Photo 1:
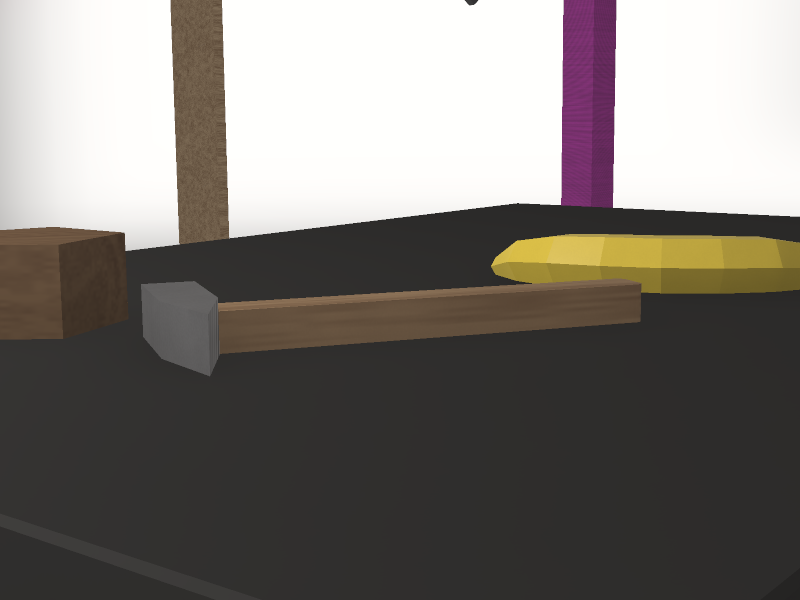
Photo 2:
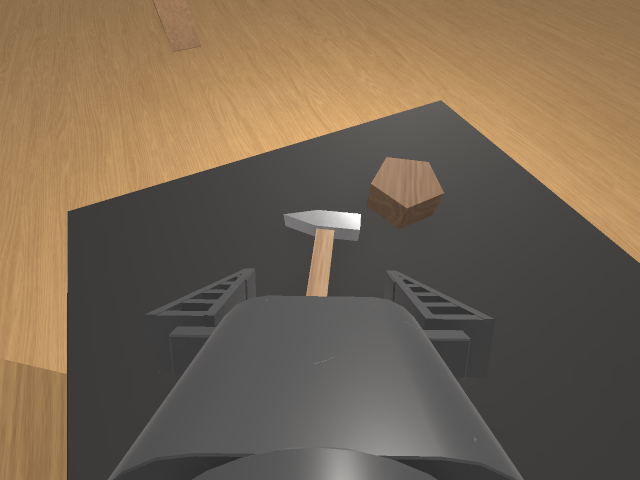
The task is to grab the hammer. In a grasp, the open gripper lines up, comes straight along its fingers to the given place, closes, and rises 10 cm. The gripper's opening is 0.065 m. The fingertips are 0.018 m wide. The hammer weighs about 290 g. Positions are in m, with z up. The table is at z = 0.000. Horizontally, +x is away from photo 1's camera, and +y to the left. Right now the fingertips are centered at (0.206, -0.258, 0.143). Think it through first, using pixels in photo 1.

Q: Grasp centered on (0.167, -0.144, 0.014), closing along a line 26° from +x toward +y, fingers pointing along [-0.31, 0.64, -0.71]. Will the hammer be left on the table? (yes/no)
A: Open fingertips: (197, 299) and (247, 322)
Their height above the table: 0.014 m
Way in: clear.
The fingers overlap it by 0.013 m from their tips.
Width at the pads: 0.049 m
Once gripped, the pads press on it about 5° from head-on.
Weight: about 290 g
Center of mass: (216, 321)
The pads can hold that.
Answer: no
